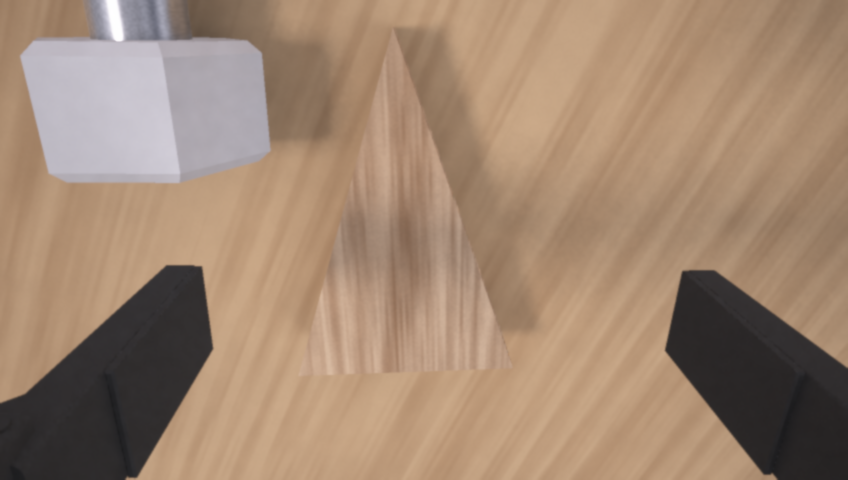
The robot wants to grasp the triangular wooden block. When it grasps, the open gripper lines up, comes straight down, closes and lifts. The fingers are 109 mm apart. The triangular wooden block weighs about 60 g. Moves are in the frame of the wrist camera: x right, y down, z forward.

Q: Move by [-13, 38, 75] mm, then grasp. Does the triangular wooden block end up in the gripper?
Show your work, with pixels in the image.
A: Open fingertips: [252, 386] and [545, 387]
Their height above the table: 11 mm
Way in: clear.
Between the pads: nothing. They close 4 mm to the side of it.
Answer: No
